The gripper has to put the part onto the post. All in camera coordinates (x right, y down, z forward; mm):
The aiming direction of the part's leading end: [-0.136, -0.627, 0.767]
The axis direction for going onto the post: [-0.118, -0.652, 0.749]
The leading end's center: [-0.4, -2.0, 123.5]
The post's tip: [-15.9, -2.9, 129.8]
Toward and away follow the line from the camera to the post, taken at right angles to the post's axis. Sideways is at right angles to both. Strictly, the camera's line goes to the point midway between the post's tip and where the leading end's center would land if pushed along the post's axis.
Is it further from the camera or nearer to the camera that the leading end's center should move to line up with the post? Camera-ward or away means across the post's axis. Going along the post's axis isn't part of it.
Further
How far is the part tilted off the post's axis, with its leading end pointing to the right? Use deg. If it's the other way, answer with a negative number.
-1
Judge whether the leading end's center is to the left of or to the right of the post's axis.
Right
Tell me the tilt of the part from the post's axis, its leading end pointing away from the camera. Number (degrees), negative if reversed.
2
